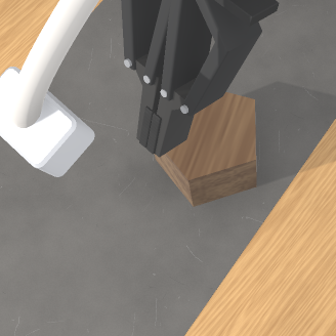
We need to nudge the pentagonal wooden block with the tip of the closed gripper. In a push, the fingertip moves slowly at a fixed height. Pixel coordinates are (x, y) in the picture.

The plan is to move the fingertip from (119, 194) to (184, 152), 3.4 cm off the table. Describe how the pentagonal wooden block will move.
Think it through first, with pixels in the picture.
In the picture, it goes mostly right.
The center of mass is at (209, 144). Projected to the push's height, it's at (208, 136).
The push's line passes through the center of mass.
Pushing right, through the center of mass, slides it with almost no turn.
Answer: It slides along with almost no turn.
